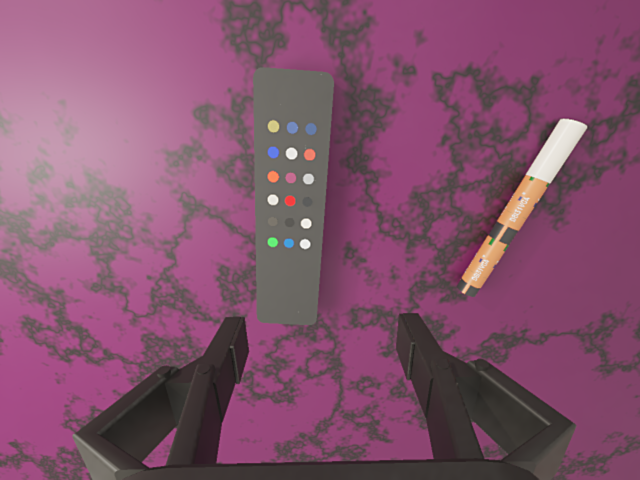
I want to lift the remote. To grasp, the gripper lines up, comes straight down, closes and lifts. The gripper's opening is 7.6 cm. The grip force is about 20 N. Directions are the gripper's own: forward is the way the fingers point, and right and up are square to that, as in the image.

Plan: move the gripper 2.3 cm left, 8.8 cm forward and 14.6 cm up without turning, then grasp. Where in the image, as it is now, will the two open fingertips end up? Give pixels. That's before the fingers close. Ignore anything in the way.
(214, 39) and (341, 37)

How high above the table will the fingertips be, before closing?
1.3 cm

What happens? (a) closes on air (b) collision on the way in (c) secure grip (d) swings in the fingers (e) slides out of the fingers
a
